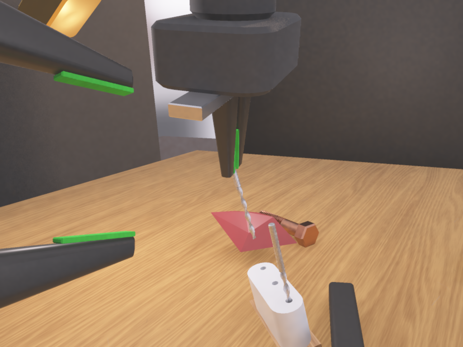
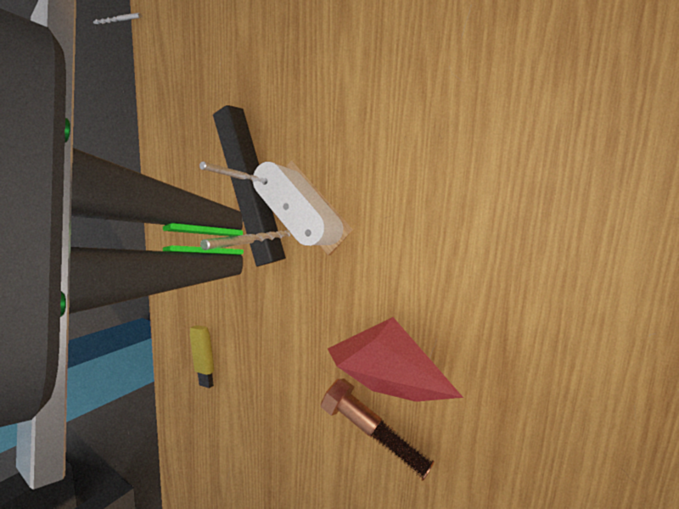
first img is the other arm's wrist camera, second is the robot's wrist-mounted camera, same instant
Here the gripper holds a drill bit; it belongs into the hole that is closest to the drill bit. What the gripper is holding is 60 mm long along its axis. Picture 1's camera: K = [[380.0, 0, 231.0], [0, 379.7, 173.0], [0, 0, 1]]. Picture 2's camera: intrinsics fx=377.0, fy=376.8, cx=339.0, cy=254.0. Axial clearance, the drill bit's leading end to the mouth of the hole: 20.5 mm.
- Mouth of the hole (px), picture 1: [263, 268]
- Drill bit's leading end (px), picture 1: [254, 238]
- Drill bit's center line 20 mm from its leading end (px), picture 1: [244, 207]
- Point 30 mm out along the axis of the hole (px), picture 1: [252, 224]
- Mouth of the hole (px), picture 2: [308, 232]
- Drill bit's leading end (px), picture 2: [288, 233]
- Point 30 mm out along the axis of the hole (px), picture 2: [274, 231]
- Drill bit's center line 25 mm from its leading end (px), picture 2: [261, 237]
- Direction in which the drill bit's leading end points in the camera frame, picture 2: [0.30, -0.11, 0.95]
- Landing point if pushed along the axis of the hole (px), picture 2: [310, 234]
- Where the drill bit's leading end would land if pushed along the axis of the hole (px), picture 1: [261, 267]

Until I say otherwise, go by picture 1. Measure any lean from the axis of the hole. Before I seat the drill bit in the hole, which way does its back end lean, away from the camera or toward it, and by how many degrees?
Away from the camera, by 7 degrees.

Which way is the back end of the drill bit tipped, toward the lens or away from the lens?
Away from the lens

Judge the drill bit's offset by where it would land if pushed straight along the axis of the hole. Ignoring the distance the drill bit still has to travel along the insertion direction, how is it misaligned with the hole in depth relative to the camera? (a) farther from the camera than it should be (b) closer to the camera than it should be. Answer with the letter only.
a

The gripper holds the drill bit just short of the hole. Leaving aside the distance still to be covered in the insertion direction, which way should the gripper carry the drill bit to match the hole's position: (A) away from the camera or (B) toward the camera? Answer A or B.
B

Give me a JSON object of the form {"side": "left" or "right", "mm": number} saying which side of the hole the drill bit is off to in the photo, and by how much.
{"side": "left", "mm": 0.8}

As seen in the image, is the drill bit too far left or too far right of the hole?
Too far left

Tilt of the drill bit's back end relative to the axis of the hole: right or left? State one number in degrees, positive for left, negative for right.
3

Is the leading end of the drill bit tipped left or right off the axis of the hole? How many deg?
3° right

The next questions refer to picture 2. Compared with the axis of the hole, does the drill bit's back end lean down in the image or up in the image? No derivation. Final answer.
Down

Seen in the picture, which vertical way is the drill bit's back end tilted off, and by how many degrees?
Down, 4°

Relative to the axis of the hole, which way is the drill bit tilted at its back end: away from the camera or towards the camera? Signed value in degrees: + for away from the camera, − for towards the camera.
-7

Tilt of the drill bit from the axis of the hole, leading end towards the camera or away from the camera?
Away
